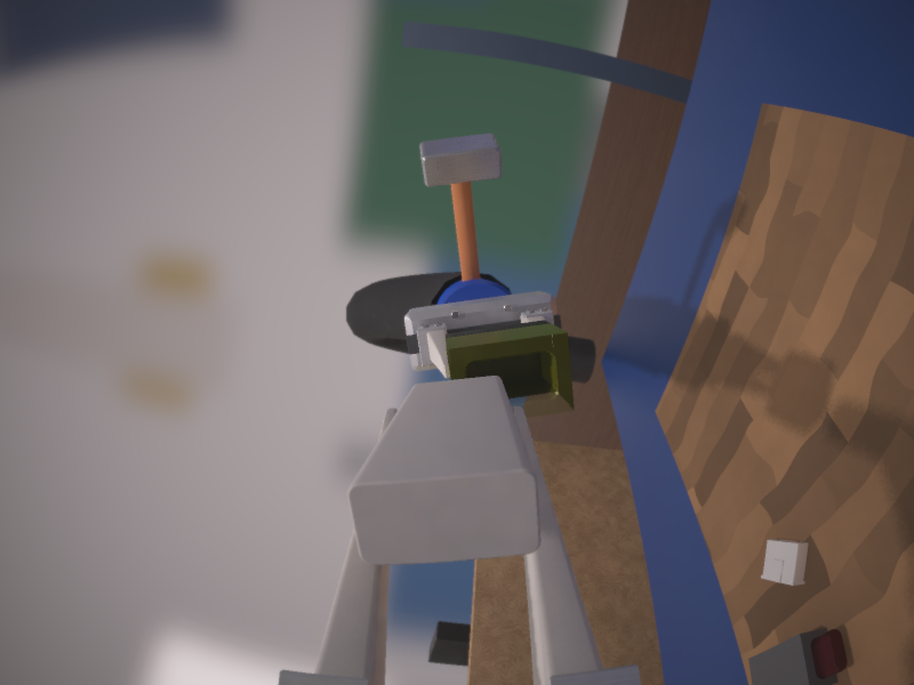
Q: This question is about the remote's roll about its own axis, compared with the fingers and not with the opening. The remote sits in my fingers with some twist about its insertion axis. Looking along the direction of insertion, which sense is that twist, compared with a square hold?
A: Counterclockwise

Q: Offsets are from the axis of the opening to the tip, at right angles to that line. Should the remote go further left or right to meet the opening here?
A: right

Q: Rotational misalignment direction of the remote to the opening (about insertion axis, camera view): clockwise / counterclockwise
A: clockwise

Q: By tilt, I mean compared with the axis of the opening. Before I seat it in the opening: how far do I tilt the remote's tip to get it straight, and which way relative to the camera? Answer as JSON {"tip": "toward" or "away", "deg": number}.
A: {"tip": "toward", "deg": 4}

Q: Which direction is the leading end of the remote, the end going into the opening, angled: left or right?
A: right

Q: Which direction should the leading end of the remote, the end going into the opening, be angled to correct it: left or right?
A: left
